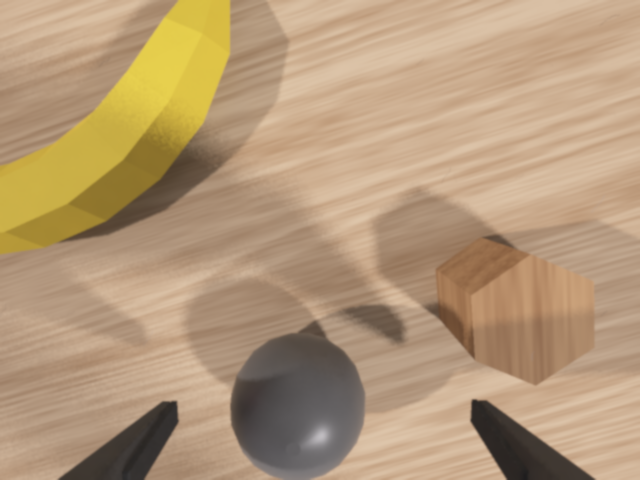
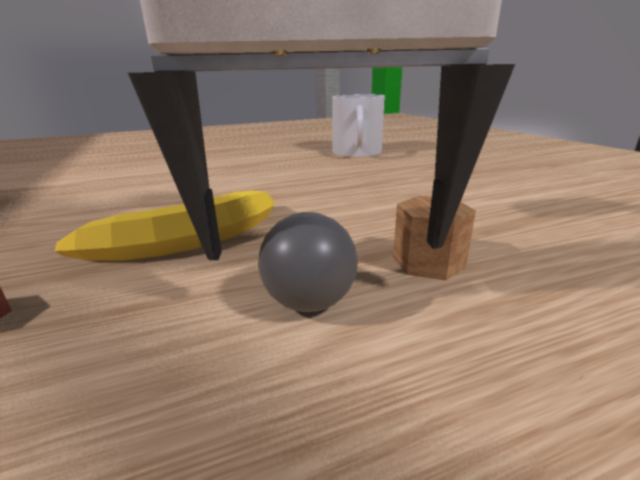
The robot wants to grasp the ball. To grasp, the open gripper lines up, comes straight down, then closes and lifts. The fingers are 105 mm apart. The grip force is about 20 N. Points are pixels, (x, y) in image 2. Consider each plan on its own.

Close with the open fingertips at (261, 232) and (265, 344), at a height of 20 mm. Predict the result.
It slips out as the fingers close.

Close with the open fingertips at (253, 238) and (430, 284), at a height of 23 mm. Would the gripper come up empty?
No

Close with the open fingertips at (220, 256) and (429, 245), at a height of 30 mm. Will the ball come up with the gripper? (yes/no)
yes

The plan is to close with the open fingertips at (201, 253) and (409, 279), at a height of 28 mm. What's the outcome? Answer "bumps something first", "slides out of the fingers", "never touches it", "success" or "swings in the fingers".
success

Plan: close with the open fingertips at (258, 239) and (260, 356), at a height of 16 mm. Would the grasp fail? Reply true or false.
true

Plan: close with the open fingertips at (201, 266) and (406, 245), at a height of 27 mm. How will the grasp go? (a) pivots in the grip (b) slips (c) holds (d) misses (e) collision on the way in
c
